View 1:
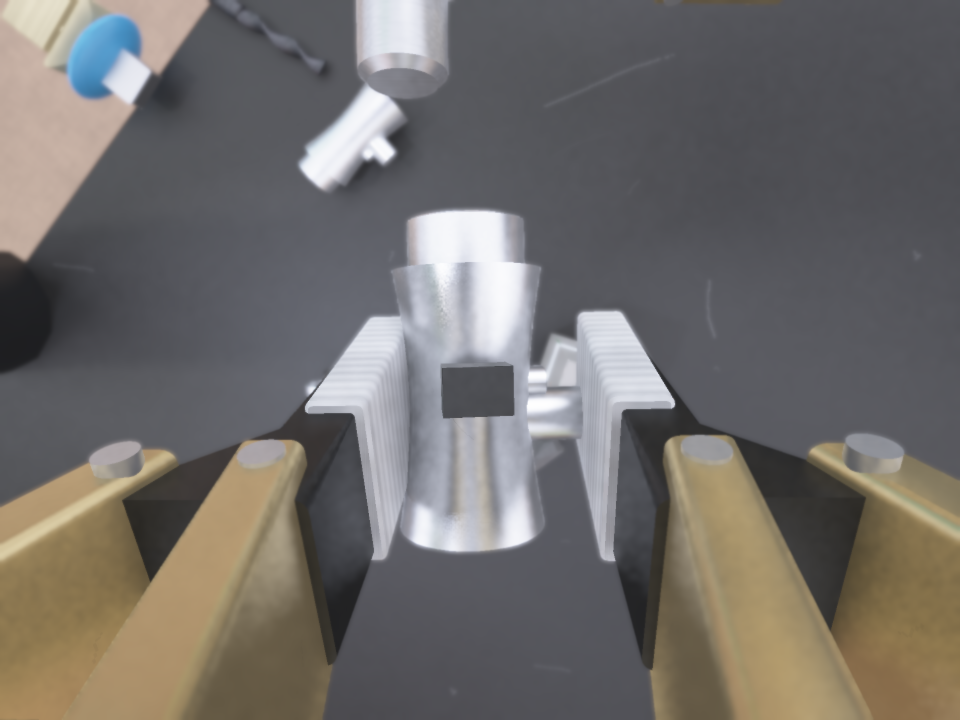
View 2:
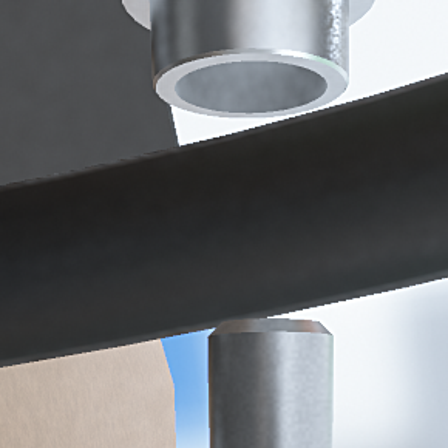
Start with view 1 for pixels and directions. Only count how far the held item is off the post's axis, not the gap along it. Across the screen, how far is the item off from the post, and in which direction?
10.0 mm to the right
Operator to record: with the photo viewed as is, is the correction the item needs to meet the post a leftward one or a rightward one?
Leftward
